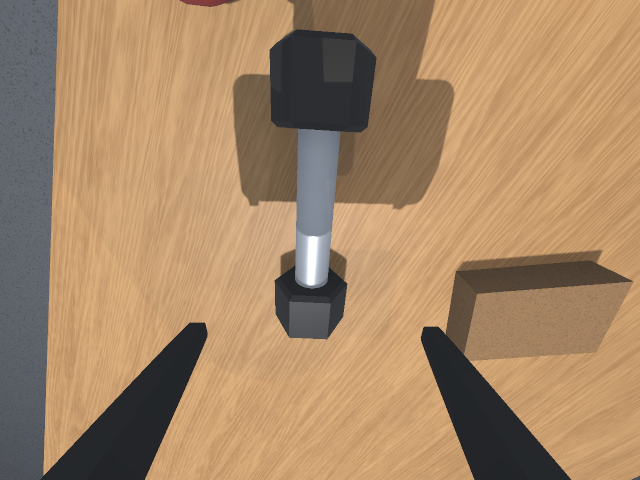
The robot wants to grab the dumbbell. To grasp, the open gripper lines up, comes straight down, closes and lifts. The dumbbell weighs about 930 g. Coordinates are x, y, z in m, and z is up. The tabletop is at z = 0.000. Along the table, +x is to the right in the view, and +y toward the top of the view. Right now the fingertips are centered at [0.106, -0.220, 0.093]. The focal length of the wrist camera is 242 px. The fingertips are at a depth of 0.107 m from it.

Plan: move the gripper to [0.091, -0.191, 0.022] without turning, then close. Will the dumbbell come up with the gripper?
Yes.

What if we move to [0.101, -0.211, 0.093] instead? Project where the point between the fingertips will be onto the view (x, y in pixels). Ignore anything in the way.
[302, 312]

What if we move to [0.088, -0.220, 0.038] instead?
[288, 265]

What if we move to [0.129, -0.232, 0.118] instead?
[376, 404]

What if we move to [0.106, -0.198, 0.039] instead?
[316, 233]
